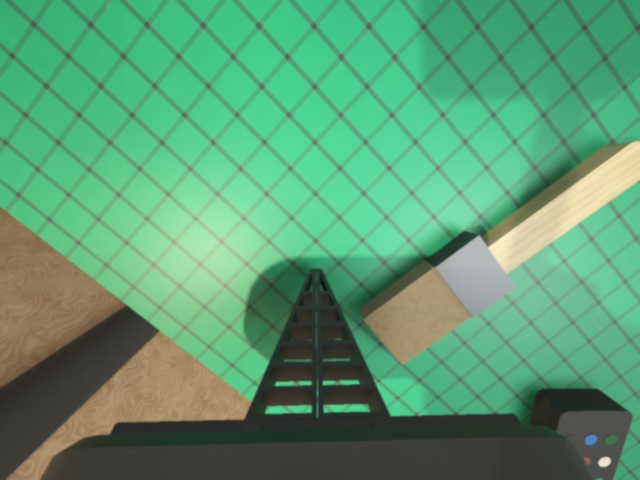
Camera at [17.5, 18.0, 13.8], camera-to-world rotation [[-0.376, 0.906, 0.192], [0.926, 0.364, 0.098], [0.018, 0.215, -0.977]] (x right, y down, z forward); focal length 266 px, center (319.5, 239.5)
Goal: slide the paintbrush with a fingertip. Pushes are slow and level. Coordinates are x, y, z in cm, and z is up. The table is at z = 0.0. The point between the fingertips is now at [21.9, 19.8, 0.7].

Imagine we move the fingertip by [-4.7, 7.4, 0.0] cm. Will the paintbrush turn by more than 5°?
No

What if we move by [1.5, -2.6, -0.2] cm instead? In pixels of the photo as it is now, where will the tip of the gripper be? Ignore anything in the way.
[260, 279]

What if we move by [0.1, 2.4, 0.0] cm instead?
[357, 291]

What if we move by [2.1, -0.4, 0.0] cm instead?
[294, 305]
